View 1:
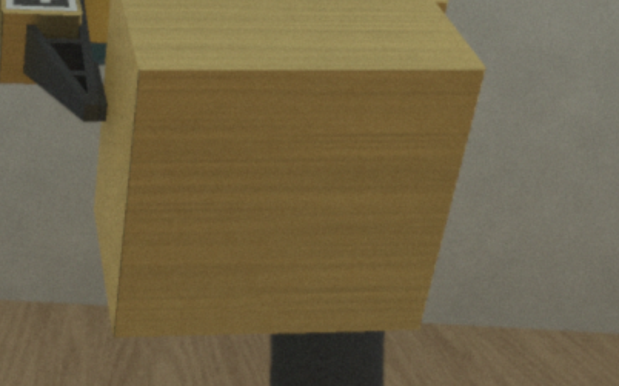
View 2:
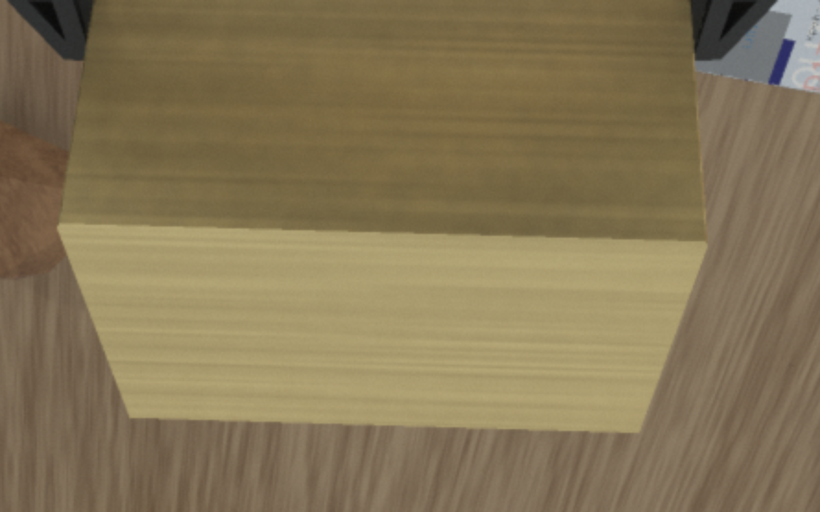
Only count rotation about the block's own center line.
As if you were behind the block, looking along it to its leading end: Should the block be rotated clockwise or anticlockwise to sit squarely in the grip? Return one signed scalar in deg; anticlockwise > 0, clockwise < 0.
2
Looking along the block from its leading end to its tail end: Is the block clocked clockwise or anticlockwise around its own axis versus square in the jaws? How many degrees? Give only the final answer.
Anticlockwise, 2°
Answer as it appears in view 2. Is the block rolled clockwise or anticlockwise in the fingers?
Clockwise
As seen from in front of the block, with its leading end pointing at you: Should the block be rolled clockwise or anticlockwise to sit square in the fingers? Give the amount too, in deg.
Clockwise, 2°
